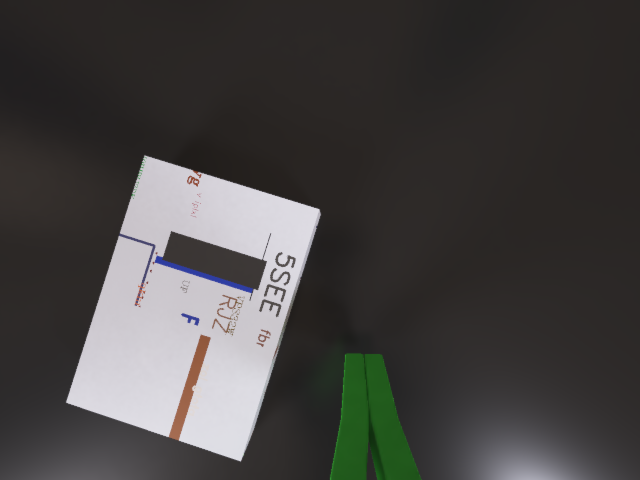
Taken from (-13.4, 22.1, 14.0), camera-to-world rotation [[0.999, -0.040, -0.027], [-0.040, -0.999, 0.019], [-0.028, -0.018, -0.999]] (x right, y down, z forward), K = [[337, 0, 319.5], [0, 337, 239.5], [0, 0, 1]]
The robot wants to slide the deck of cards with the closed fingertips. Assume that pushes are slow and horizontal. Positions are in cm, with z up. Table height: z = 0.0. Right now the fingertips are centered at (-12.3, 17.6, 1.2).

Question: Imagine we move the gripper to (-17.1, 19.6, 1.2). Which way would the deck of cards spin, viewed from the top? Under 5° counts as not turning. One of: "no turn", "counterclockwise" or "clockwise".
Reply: no turn
